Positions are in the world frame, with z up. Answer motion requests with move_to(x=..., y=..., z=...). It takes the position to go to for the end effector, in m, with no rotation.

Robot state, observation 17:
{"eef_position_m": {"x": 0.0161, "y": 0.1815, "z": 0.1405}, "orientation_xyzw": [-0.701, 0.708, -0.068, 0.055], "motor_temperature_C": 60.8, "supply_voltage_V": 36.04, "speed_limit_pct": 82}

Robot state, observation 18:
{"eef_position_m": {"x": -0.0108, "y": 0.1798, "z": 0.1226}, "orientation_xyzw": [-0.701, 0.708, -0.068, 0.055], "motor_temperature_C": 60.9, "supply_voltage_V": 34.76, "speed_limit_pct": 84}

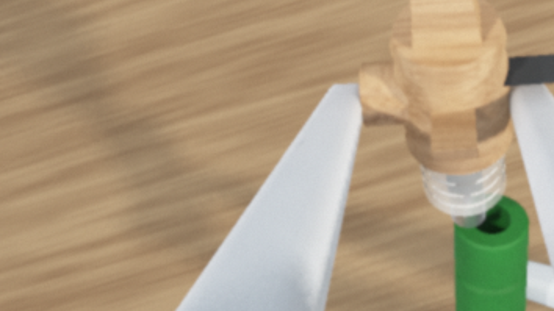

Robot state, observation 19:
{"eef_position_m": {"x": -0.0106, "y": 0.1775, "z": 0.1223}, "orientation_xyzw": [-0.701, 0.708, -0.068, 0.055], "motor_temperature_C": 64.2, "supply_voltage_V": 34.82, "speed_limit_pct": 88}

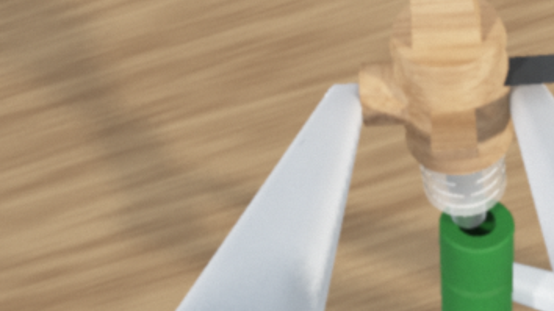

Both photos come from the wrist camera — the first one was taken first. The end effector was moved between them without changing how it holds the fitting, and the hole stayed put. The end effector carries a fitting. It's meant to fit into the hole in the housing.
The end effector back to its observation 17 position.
move_to(x=0.0161, y=0.1815, z=0.1405)
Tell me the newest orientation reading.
[-0.701, 0.708, -0.068, 0.055]
